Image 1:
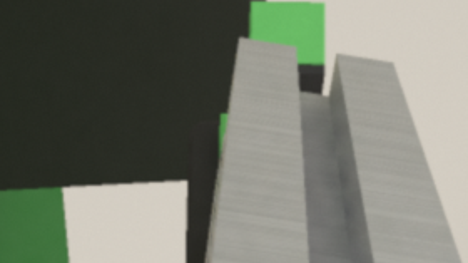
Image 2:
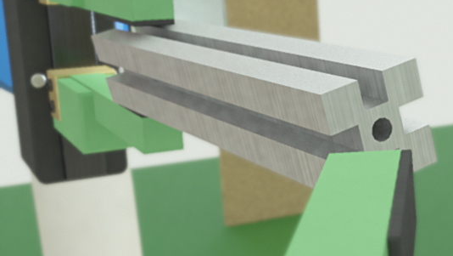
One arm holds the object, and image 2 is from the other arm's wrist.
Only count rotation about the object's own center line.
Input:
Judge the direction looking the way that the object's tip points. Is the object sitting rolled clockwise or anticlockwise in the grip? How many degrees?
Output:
clockwise, 13°

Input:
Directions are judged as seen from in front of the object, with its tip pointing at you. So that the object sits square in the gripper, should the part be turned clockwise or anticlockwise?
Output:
clockwise
